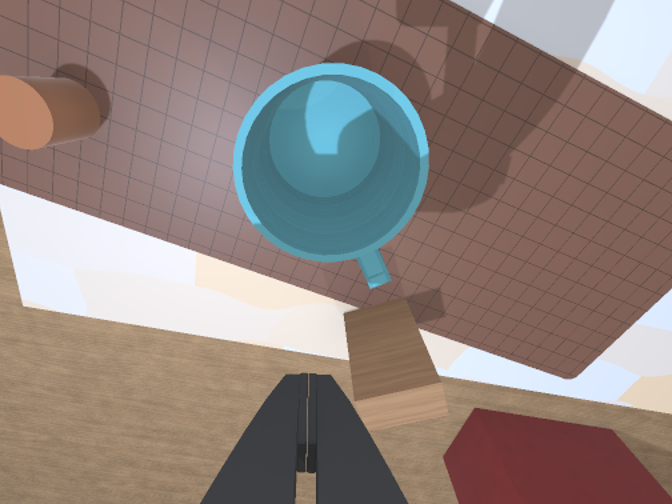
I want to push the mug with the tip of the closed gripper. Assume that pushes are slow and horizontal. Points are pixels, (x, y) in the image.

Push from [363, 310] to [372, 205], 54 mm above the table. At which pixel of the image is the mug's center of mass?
[330, 163]

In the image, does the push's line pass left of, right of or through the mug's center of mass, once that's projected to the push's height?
Right of it

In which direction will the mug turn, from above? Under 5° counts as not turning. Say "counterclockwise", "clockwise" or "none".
counterclockwise
